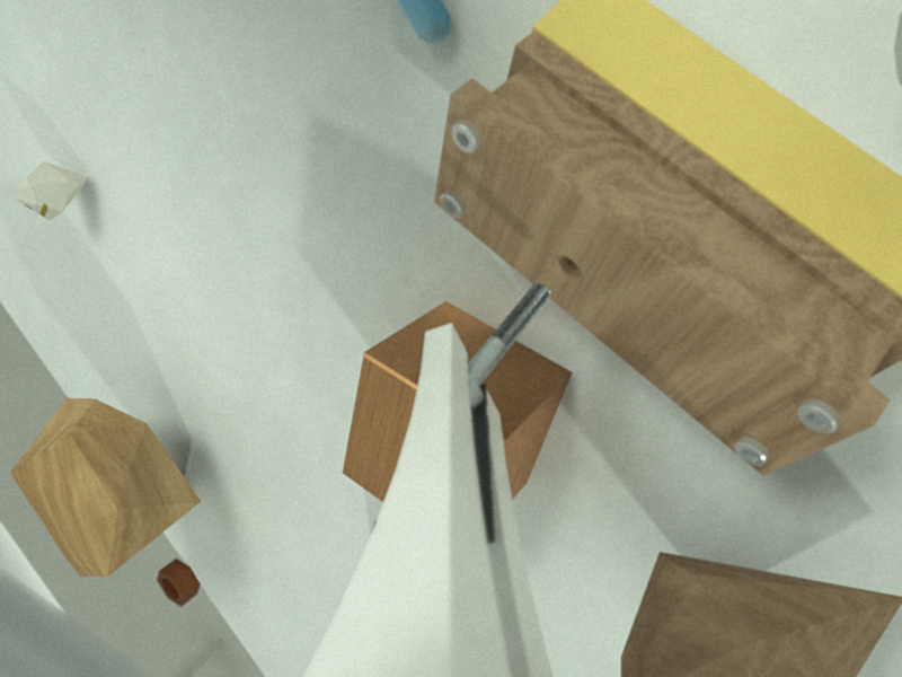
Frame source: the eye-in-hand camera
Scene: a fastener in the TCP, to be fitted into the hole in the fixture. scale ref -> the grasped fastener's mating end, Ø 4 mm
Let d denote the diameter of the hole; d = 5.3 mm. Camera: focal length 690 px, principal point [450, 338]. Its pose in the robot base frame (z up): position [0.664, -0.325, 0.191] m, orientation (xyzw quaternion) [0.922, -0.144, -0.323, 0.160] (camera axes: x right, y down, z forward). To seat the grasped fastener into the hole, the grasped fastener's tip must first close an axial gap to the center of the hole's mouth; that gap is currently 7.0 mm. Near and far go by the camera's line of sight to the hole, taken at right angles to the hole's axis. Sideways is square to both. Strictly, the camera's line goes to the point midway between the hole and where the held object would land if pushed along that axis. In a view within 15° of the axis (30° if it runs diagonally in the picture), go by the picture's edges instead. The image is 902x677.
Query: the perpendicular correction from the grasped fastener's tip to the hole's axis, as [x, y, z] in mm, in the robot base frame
[0.1, -0.7, -0.2]

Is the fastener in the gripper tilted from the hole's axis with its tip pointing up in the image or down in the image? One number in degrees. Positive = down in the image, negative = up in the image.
-5

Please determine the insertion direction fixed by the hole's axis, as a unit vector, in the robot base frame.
[0.36, 0.26, -0.90]

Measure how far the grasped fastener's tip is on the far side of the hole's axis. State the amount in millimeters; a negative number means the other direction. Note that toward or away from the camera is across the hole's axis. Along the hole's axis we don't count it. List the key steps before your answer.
Tip at [542, 289], hole at [567, 270]
Gap along the axis ≈ 7.0 mm
Pushed straight in, it lands at [565, 267]
Its miss has a component of 0.8 px towards the camera
Scale that way ≈ 2.92 px/mm
Offset = 0.8 / 2.92 = 0.3 mm
Final answer: -0.3

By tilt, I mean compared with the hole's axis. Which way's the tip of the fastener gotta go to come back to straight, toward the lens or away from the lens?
Toward

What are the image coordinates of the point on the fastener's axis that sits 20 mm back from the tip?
[482, 364]

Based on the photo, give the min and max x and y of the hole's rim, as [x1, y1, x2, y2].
[556, 258, 578, 281]

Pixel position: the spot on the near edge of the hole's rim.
[572, 264]

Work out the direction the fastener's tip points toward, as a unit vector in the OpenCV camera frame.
[0.58, -0.67, 0.47]
